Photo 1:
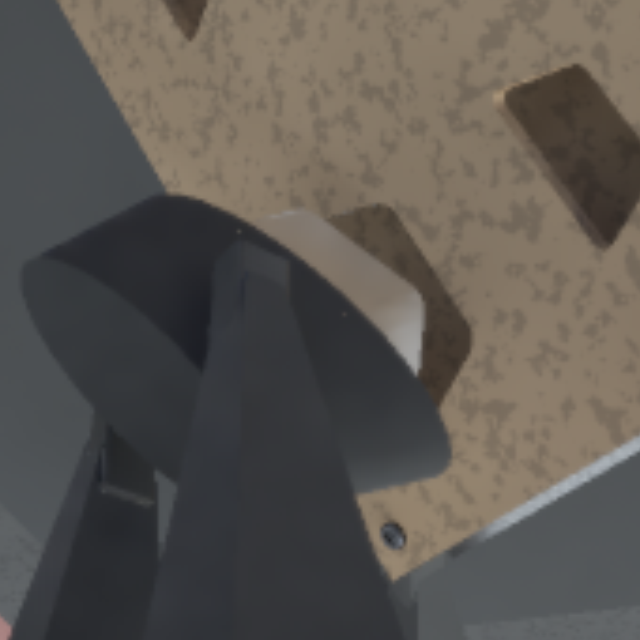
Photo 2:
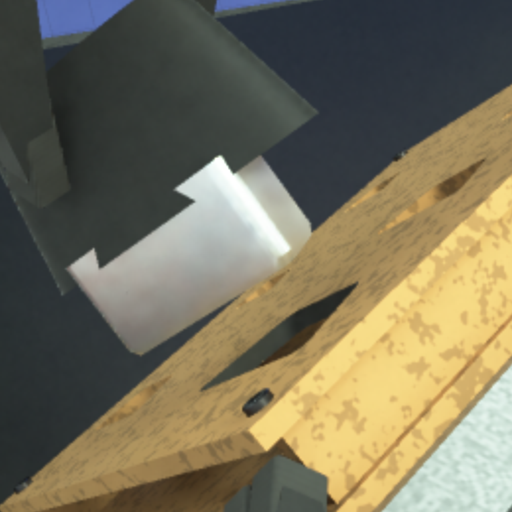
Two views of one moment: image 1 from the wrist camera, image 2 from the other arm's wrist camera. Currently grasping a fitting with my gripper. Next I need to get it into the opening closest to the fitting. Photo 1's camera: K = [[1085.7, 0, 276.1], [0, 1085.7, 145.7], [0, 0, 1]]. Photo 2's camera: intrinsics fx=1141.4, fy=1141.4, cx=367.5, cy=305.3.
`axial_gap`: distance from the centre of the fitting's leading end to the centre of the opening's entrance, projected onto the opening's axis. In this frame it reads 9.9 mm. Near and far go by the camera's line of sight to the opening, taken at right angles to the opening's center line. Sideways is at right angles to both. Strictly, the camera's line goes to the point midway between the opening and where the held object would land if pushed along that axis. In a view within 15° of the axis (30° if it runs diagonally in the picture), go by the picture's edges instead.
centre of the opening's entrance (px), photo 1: [389, 301]
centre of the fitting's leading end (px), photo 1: [340, 301]
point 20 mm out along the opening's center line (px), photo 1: [303, 332]
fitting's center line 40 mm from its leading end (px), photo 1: [136, 378]
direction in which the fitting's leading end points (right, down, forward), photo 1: [0.63, -0.11, 0.77]
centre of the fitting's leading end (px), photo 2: [237, 287]
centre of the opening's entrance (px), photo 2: [284, 334]
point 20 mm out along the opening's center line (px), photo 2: [200, 230]
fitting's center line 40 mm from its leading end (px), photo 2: [72, 66]
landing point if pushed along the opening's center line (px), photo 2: [278, 337]
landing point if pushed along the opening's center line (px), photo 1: [381, 287]

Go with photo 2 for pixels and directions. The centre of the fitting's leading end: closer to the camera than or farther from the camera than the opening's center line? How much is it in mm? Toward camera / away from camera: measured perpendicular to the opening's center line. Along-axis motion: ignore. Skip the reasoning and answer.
farther, 2 mm

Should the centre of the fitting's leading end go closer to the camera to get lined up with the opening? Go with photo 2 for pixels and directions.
yes

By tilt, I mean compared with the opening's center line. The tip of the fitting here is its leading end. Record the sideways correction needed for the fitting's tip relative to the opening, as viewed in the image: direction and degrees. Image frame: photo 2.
Right, 2°

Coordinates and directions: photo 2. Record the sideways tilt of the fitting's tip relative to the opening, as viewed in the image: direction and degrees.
Left, 2°

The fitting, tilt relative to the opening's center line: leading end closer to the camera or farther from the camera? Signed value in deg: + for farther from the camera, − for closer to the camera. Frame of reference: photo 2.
1

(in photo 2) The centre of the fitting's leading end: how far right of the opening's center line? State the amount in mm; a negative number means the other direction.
-1

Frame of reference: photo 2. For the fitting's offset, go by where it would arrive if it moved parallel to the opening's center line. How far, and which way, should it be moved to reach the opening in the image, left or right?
1 mm right

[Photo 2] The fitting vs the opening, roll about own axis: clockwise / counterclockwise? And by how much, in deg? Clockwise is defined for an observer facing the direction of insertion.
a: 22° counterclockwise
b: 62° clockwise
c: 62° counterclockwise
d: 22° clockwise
a

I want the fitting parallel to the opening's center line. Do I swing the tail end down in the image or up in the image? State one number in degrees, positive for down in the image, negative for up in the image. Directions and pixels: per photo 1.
-1

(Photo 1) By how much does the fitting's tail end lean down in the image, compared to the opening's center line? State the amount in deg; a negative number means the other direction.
1

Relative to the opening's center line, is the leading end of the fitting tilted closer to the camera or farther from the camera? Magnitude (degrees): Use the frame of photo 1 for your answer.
farther, 2°
